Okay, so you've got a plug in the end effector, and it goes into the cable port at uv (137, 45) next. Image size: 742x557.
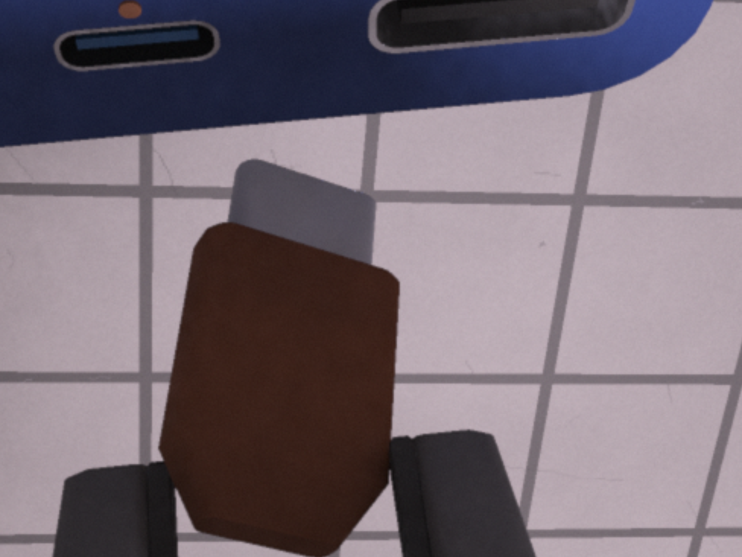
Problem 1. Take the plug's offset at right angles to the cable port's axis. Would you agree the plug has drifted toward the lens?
No

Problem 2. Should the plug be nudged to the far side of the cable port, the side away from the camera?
No

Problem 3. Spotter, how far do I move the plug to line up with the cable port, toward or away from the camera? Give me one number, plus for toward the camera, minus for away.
+10.0 mm

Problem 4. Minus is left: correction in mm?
-14.8 mm

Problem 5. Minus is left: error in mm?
14.8 mm

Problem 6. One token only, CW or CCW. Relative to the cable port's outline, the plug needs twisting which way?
CCW

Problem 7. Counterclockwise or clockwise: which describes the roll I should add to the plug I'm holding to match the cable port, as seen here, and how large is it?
Counterclockwise, 24°.

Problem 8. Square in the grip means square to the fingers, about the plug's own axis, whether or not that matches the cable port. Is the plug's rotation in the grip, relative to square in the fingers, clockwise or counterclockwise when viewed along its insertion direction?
Clockwise

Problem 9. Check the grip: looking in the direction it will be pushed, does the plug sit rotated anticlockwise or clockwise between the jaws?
It sits rotated clockwise between the jaws.

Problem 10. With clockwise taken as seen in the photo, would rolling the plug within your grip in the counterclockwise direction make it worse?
No

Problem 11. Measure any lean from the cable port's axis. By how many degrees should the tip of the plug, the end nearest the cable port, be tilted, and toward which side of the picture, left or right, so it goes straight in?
11° to the left

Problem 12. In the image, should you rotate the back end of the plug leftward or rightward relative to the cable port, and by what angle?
Rightward, 11°
